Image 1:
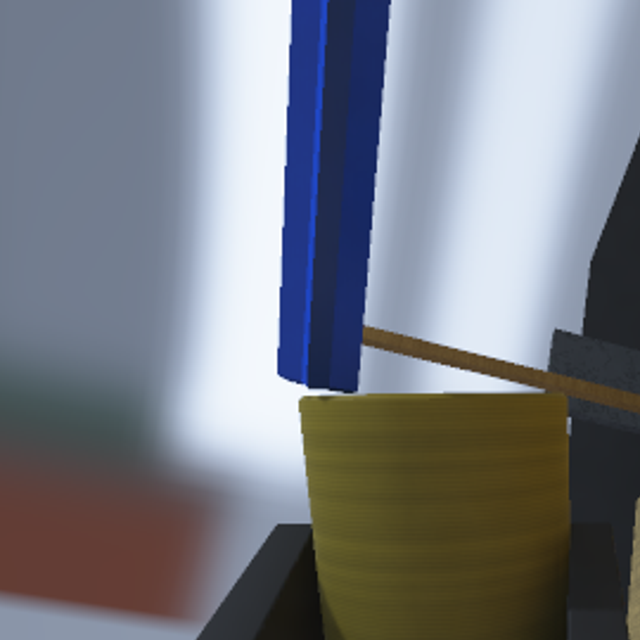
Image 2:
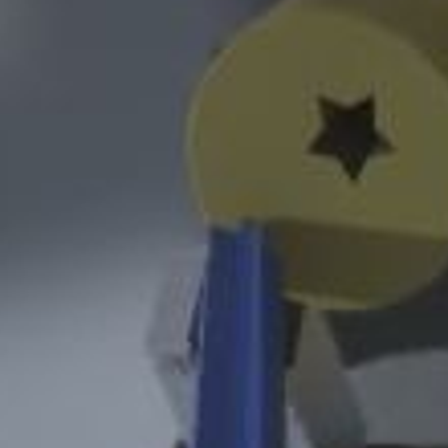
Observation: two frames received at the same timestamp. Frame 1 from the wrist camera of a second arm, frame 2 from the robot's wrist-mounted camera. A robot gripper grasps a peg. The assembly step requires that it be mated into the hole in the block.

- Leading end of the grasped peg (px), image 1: (322, 386)
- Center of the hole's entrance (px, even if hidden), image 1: (460, 394)
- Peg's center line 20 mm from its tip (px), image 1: (333, 206)
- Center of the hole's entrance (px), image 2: (350, 135)
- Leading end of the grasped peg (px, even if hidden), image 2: (242, 251)
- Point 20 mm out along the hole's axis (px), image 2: (314, 188)
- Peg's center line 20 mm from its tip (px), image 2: (239, 337)
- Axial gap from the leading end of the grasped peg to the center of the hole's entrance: 1 mm
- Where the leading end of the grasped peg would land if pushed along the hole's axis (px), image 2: (244, 248)
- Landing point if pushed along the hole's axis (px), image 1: (322, 395)

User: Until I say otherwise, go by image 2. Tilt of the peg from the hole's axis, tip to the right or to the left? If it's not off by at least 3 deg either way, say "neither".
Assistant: Left

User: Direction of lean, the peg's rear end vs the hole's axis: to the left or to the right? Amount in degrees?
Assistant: 12.9 deg right

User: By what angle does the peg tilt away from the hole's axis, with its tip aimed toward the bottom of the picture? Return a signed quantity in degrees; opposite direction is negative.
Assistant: -7.7

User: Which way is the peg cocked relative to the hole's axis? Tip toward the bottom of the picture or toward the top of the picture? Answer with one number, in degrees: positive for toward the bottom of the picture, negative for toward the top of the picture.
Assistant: -7.7

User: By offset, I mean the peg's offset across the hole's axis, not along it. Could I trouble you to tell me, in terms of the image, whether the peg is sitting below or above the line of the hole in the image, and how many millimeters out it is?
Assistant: Below, 14 mm
